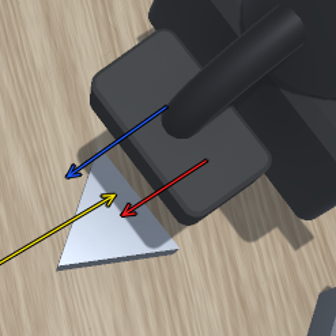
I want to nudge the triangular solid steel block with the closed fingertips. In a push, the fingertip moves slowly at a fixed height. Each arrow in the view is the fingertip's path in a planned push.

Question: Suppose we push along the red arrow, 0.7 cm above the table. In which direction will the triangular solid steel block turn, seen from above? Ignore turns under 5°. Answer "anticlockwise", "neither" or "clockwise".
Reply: neither
